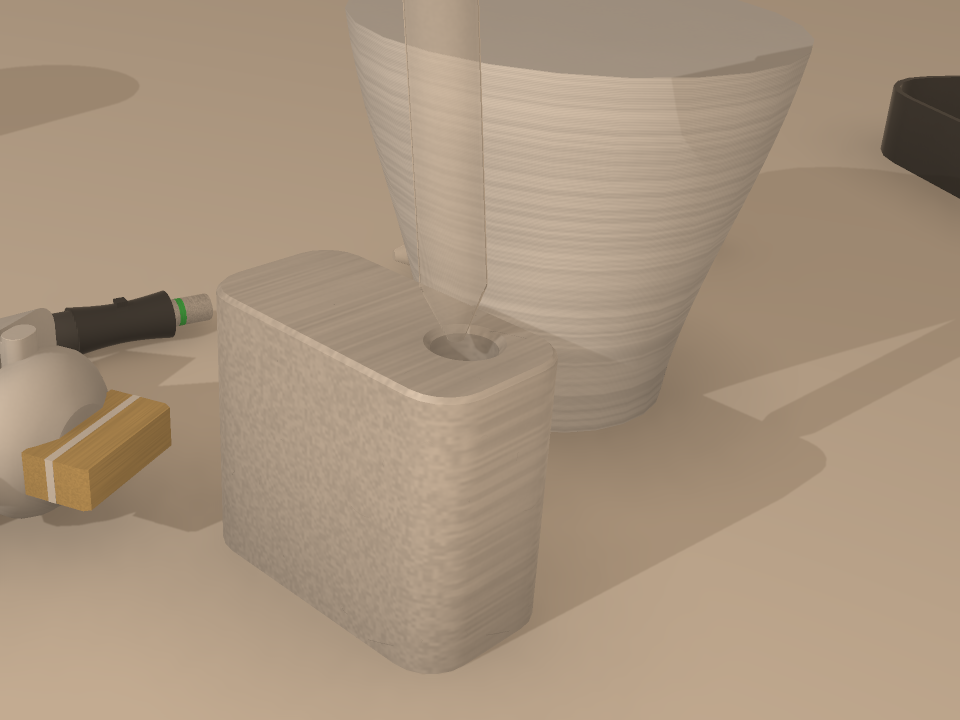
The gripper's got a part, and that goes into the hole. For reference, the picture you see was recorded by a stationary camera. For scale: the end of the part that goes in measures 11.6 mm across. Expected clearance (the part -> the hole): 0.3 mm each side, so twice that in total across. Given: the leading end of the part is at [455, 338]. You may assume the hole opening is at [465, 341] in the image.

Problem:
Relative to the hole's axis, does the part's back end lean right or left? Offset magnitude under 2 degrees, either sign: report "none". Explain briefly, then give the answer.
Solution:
Tip at [455, 338]
50 mm back along its center line: [443, 55]
If it were straight, that would be at [473, 50]
The difference has a component of 29.7 px left
At about 6.43 px/mm, that's 29.7 / 6.43 = 4.6 mm
Its back end leans asin(4.6 / 50) = 5° that way, so its tip points right
Answer: Left

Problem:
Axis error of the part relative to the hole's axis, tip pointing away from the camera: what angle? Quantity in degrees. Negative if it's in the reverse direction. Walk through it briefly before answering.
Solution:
Tip at [455, 338]
50 mm back along its center line: [443, 55]
If it were straight, that would be at [473, 50]
The difference has a component of 4.3 px closer to the camera
At about 1.54 px/mm, that's 4.3 / 1.54 = 2.8 mm
Its back end leans asin(2.8 / 50) = 3° that way, so its tip points farther from the camera
Answer: 3

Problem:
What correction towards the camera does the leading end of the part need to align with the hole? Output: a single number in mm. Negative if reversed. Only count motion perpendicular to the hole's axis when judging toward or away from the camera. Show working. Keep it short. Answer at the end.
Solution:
Tip at [455, 338], hole at [465, 341]
Gap along the axis ≈ 0.3 mm
Pushed straight in, it lands at [455, 339]
Its miss has a component of 1.6 px farther from the camera
Scale that way ≈ 2.51 px/mm
Offset = 1.6 / 2.51 = 0.6 mm
Answer: 0.6
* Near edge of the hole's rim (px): [464, 357]
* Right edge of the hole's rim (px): [499, 344]
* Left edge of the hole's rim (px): [430, 339]
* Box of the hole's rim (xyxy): [430, 327, 499, 357]
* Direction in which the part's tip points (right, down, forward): [0.03, 0.87, 0.50]
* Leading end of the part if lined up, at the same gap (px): [465, 340]
